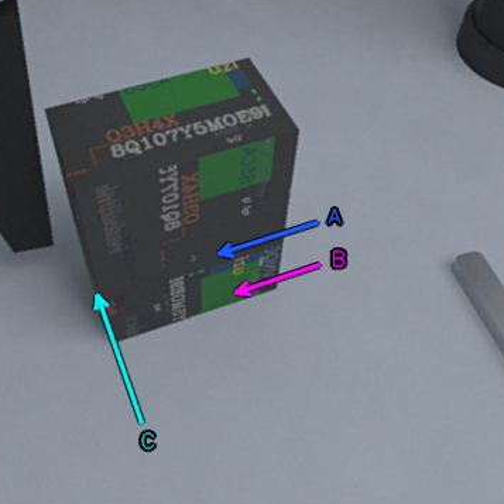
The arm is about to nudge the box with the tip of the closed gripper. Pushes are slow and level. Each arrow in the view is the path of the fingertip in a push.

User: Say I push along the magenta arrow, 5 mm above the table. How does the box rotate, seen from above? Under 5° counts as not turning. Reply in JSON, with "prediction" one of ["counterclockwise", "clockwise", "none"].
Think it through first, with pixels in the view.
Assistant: The push goes from (318, 265) to (236, 292).
In the view, it goes mostly left.
The center of mass is at (175, 210). Projected to the push's height, it's at (180, 273).
The push's line passes below the center of mass.
Pushing left, below the center of mass, turns it clockwise.
Answer: {"prediction": "clockwise"}
